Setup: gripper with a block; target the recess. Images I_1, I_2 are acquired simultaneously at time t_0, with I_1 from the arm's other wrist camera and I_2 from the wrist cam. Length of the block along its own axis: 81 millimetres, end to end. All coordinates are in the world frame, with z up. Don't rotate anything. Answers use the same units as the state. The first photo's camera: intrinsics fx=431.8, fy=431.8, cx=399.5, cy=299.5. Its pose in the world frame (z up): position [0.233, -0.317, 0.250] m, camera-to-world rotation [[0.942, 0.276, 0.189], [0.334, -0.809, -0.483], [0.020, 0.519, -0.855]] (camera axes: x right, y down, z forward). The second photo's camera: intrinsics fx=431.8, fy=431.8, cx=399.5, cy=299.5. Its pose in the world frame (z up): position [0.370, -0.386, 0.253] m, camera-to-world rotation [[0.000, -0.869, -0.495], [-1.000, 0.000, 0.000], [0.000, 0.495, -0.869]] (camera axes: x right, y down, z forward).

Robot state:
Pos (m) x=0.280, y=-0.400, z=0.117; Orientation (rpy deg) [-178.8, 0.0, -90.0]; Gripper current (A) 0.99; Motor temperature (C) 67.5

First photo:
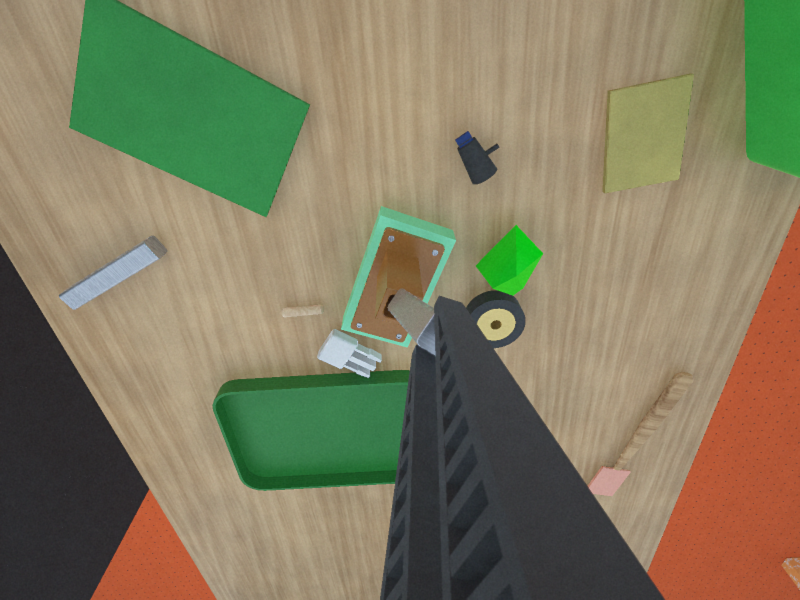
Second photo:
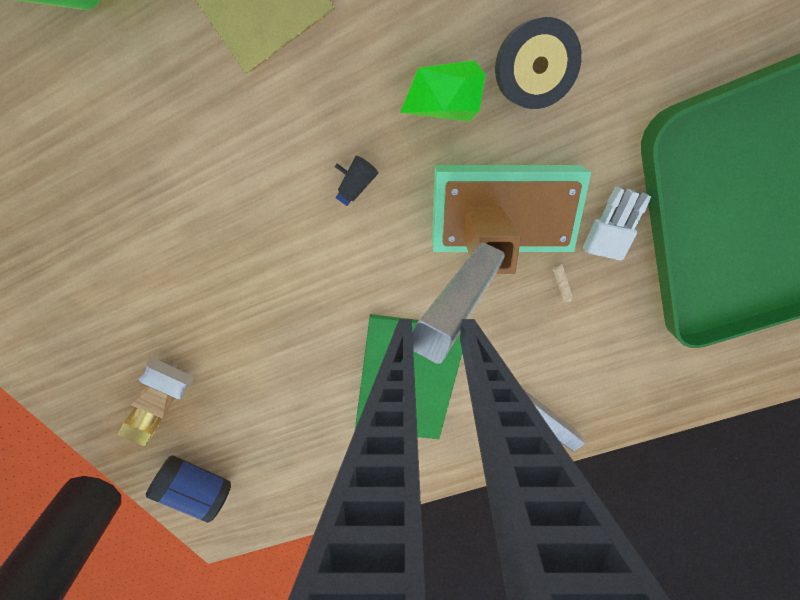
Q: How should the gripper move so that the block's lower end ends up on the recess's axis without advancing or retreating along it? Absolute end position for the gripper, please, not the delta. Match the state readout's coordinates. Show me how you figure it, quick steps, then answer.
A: Now at x=0.280, y=-0.400, z=0.117
Move by x=-0.001, y=-0.006, z=0.000
x: 0.280 - 0.001 = 0.279
y: -0.400 - 0.006 = -0.406
z: 0.117 + 0.000 = 0.117
Answer: x=0.279, y=-0.406, z=0.117

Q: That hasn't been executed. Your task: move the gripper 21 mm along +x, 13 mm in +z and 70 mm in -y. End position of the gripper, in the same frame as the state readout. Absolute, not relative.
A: x=0.301, y=-0.470, z=0.130
